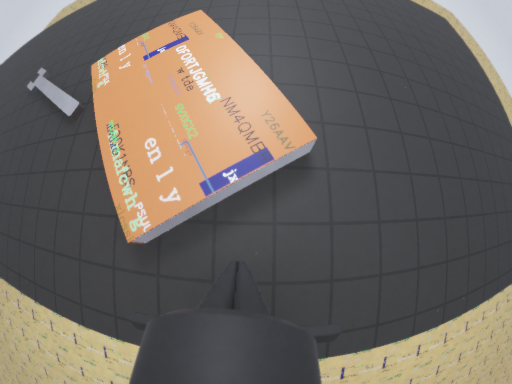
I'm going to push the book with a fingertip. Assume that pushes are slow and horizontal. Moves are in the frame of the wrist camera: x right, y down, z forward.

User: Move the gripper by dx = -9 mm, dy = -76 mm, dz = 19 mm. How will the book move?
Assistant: It slides, and turns counterclockwise by about 5° (seen from above).

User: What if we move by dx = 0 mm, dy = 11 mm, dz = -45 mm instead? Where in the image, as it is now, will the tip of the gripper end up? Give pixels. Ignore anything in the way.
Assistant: (230, 321)

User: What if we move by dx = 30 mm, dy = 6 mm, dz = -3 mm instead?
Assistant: (288, 274)
